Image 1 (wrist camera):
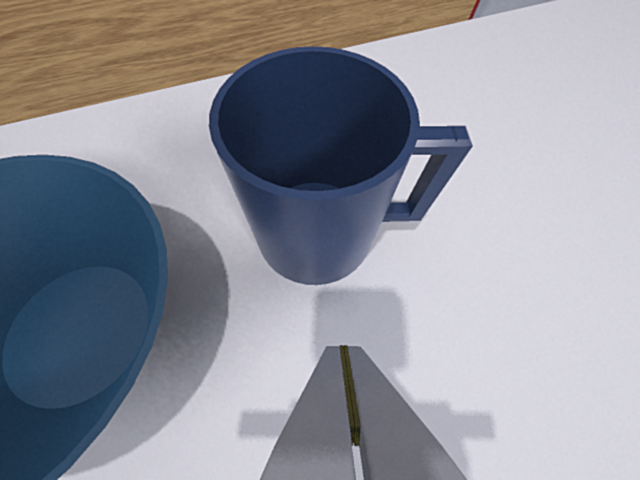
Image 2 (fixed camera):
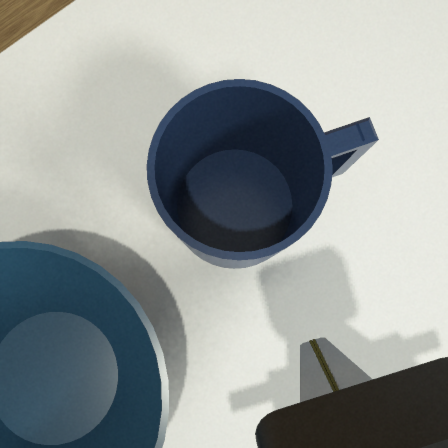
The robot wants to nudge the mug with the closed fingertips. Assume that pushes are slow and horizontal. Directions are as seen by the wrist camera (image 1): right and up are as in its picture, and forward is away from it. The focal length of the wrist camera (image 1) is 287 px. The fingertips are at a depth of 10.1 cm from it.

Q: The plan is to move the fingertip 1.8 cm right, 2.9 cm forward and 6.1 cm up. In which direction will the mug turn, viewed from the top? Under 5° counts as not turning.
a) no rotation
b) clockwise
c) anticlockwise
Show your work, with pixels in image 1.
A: The push goes from [343, 352] to [377, 192].
In image 1, it goes mostly up.
The center of mass is at [325, 194]. Projected to the push's height, it's at [327, 160].
The push's line passes right of the center of mass.
Pushing up, right of the center of mass, turns it counterclockwise.
Answer: c
